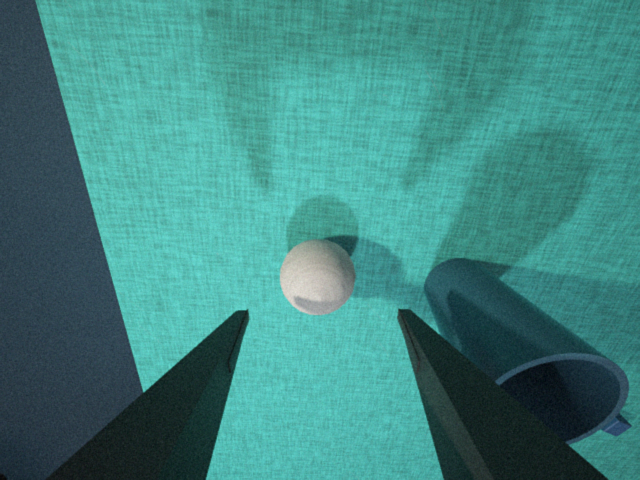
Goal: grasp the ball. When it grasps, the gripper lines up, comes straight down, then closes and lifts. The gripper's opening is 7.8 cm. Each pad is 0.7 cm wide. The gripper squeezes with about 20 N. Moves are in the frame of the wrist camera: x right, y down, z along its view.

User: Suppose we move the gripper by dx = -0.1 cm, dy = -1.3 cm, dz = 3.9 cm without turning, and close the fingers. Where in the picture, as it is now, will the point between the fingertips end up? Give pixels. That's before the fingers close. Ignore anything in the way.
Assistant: (321, 278)

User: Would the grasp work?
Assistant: Yes.

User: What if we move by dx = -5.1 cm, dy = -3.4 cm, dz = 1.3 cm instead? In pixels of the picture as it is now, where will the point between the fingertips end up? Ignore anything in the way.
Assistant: (232, 248)

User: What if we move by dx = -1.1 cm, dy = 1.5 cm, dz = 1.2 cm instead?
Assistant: (304, 334)

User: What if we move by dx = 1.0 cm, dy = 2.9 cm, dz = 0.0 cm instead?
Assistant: (341, 367)

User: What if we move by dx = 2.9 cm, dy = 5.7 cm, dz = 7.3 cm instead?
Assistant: (359, 362)
